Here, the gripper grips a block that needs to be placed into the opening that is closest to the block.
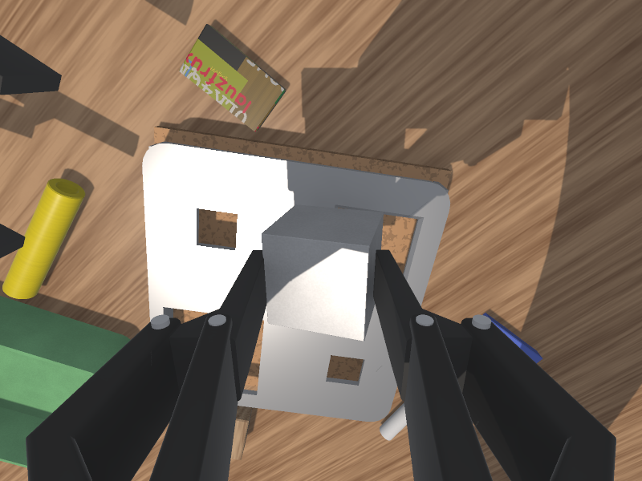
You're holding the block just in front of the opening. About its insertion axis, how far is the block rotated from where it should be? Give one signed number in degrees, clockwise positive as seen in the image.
-8°
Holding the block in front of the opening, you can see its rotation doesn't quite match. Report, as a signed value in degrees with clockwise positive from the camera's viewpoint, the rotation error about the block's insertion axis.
-8 degrees
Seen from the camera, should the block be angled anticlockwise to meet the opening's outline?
No
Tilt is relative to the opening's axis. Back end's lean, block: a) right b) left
b
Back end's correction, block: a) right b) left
a
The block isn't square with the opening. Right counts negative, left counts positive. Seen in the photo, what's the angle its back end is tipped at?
15°
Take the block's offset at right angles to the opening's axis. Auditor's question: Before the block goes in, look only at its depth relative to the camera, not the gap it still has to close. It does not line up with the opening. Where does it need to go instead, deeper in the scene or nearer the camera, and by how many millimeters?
Deeper in the scene, 15 mm
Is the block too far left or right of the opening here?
left
